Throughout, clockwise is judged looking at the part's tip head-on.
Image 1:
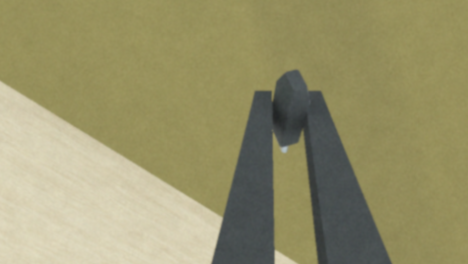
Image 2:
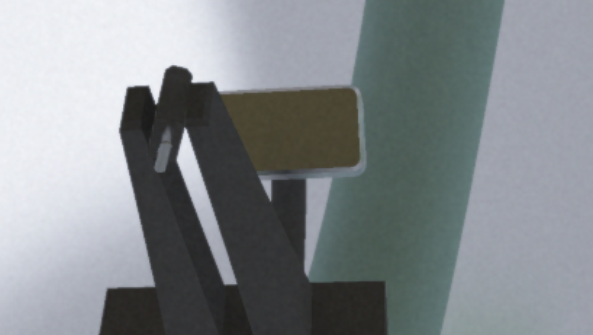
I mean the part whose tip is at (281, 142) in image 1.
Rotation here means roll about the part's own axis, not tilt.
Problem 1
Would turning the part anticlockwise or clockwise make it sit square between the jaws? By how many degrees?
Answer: anticlockwise, 21°
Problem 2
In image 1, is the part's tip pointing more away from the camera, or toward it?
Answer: away
